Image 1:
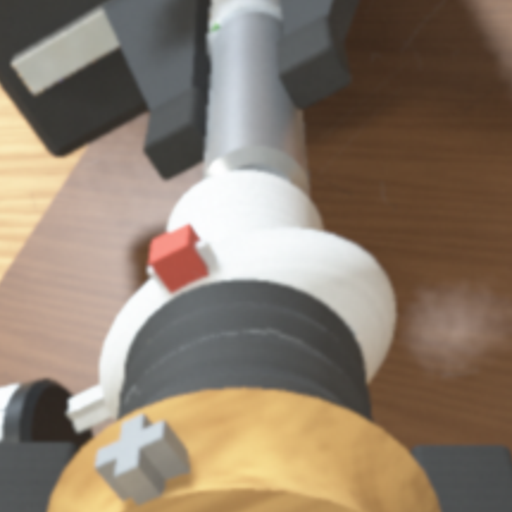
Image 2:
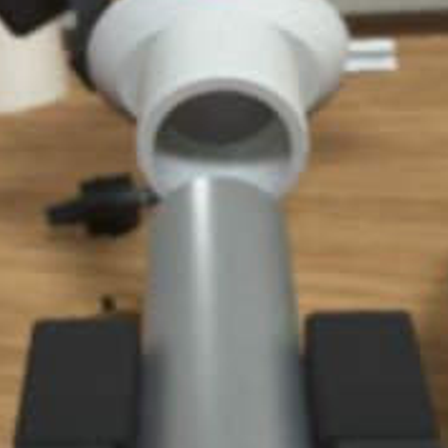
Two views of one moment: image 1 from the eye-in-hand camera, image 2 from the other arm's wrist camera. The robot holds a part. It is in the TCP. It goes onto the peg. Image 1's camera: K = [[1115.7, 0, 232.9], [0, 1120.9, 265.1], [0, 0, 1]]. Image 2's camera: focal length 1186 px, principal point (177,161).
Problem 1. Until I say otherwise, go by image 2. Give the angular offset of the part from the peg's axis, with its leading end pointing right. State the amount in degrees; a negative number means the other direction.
0
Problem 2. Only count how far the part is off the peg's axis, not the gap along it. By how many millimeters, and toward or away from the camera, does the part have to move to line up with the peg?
1.6 mm away from the camera.
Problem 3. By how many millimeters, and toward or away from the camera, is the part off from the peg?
1.6 mm toward the camera.
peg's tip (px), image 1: (256,201)
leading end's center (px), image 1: (245,240)
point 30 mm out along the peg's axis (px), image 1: (257,313)
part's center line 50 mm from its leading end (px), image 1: (244,490)
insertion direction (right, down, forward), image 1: [0.01, -0.52, 0.85]
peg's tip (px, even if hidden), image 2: (217,224)
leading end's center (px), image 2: (222,150)
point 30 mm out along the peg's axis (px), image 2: (213,96)
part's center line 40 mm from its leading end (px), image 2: (216,11)
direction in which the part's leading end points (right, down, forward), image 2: [-0.01, 0.55, -0.84]
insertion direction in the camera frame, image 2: [-0.01, 0.55, -0.84]
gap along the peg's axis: 13.4 mm
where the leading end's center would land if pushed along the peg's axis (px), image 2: (224,212)
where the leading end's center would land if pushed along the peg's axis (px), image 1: (245,195)
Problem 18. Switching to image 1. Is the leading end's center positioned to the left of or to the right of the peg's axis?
left
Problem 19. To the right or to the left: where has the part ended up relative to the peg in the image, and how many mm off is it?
To the left, 1.6 mm
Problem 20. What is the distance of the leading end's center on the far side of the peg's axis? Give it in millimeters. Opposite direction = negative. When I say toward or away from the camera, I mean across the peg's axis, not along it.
-1.0
